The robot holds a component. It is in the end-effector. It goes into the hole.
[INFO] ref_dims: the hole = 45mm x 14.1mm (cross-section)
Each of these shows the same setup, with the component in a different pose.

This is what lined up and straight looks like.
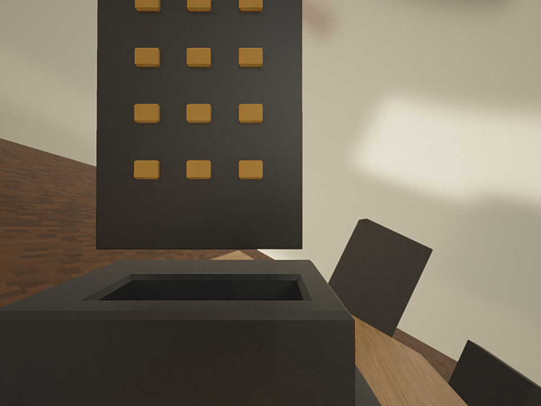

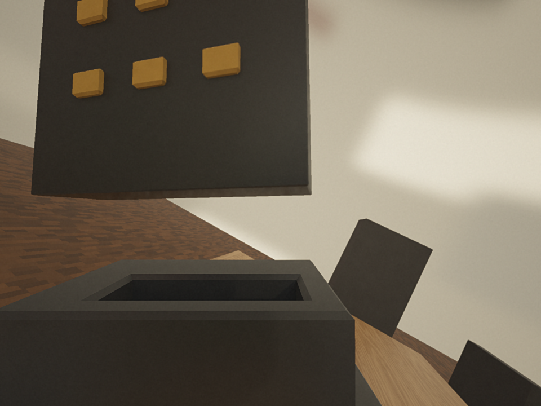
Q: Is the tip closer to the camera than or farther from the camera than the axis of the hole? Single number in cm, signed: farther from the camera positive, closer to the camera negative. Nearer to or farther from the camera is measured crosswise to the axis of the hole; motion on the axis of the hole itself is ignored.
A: -1.56

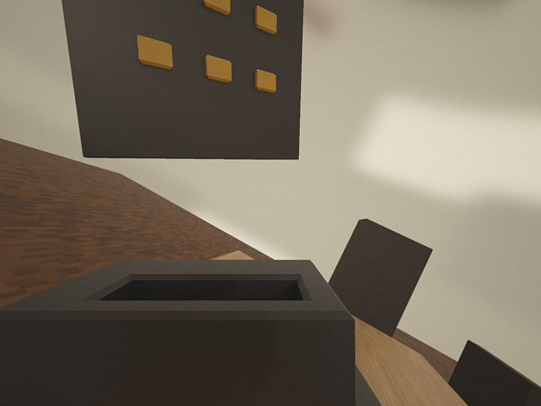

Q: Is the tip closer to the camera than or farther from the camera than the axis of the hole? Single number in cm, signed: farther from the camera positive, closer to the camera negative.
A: -0.29

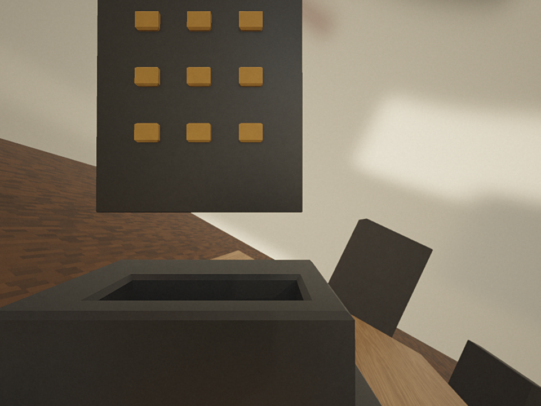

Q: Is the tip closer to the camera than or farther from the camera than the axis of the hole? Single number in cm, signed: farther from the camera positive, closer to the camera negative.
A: 0.00

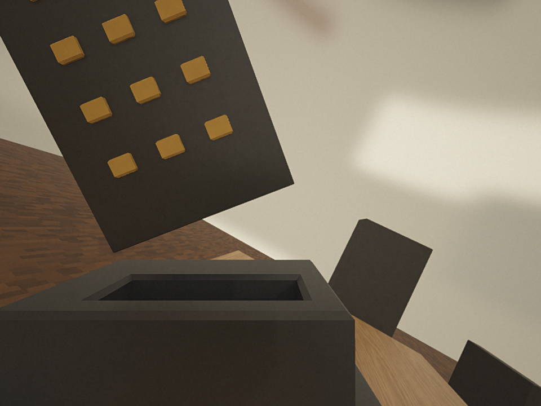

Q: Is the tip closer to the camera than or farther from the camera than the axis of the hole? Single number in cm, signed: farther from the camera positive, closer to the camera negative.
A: 0.25
